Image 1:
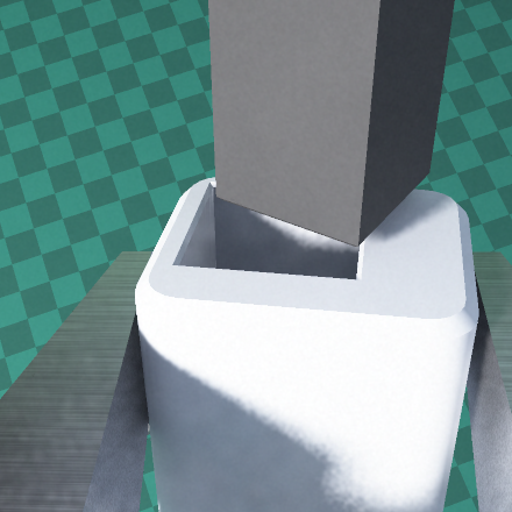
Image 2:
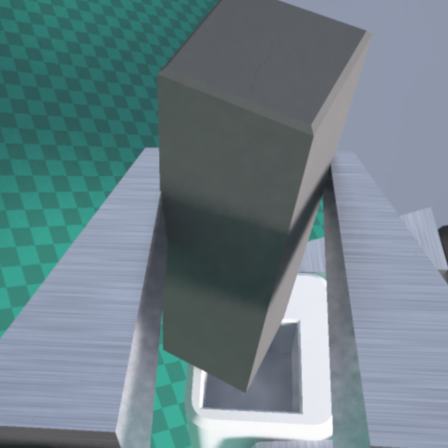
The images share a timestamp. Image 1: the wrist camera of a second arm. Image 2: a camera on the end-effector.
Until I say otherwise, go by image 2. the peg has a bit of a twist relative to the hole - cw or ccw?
cw
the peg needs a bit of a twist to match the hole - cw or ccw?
ccw
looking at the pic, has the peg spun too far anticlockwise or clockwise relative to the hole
clockwise
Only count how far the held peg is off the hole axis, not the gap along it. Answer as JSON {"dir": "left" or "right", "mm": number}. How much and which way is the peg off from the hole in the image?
{"dir": "left", "mm": 7.6}
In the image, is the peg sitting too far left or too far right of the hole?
Left
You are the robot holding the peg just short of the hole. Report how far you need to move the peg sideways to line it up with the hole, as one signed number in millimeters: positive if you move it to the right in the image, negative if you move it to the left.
+7.6 mm
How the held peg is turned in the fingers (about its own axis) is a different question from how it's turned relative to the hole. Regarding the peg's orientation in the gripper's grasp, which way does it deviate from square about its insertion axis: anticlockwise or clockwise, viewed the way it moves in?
Clockwise
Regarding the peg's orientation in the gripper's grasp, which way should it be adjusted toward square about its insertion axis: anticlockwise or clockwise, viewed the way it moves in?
Anticlockwise
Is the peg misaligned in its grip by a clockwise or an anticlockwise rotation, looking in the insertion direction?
Clockwise
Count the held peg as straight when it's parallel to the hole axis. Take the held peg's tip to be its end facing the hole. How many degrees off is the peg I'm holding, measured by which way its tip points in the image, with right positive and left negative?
-4°
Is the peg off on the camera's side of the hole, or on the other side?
the other side
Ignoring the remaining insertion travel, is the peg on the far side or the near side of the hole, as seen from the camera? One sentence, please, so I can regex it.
It is on the far side.
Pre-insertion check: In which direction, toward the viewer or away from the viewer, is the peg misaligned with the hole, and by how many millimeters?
Away from the viewer, 6.4 mm
